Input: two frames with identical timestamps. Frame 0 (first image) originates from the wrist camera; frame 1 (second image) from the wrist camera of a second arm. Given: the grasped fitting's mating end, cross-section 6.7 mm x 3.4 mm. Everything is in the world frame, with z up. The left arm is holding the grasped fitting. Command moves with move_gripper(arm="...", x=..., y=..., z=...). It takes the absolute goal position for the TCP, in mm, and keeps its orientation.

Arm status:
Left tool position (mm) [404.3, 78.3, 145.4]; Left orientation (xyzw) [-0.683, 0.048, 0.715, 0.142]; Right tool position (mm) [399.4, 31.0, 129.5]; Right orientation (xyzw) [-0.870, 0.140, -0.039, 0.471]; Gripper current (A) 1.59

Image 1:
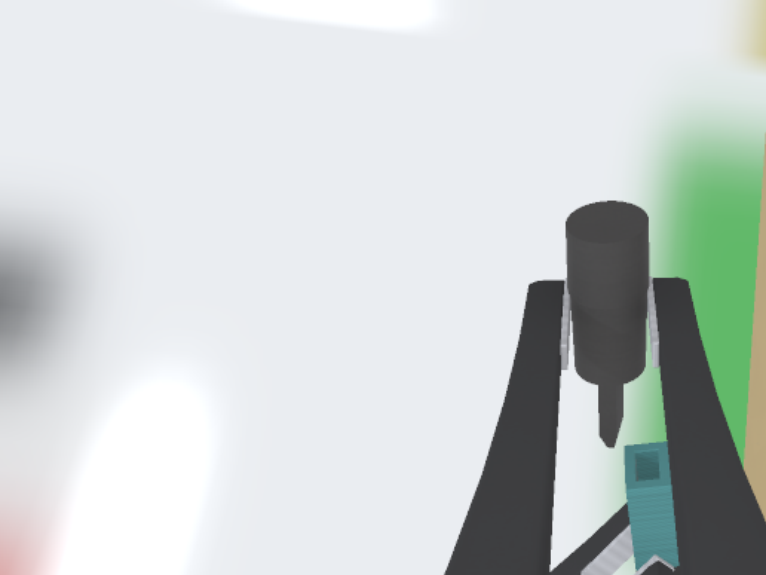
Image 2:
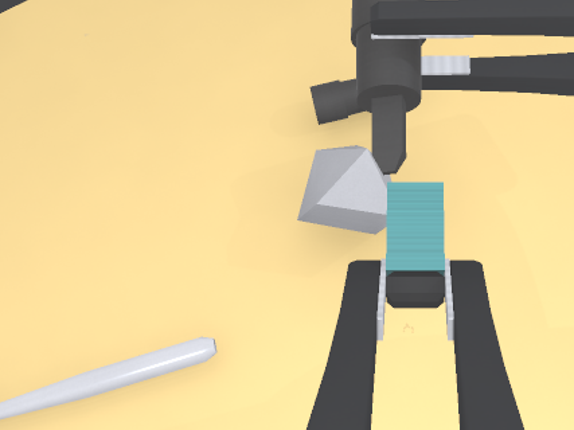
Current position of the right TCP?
[399.4, 31.0, 129.5]
